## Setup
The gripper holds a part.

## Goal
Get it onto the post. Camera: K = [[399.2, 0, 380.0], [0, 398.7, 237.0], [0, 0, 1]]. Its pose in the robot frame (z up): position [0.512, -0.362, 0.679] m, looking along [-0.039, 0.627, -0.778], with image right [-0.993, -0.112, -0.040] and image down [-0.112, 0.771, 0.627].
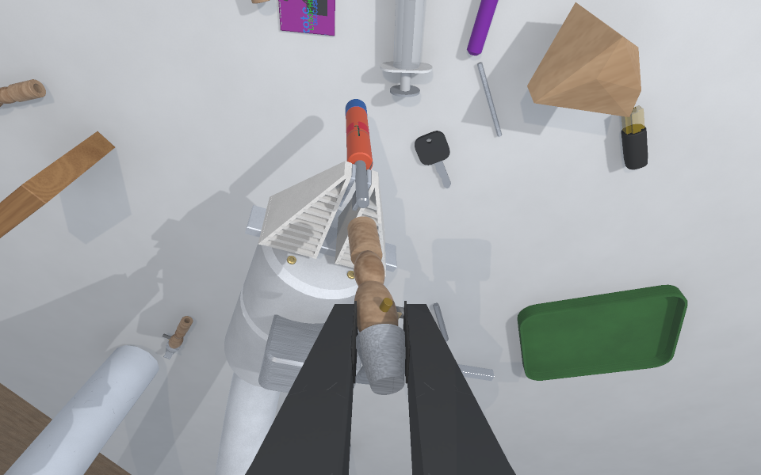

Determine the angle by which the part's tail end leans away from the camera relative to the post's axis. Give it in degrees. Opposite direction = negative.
-1
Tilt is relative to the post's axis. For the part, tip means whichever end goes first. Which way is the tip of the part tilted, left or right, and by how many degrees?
Left, 3 degrees
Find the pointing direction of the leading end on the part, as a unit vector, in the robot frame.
[0.18, 0.00, -0.98]
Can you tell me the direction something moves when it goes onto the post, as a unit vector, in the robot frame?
[0.12, -0.02, -0.99]
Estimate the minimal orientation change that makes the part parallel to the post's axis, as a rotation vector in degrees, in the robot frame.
[-1, 3, 0]
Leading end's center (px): (361, 227)
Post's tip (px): (363, 204)
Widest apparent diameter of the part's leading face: 29 px
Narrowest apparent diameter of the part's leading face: 23 px
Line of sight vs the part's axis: 39 degrees
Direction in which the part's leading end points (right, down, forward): [-0.14, -0.64, 0.76]
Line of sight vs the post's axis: 36 degrees
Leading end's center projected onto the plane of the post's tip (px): (360, 204)
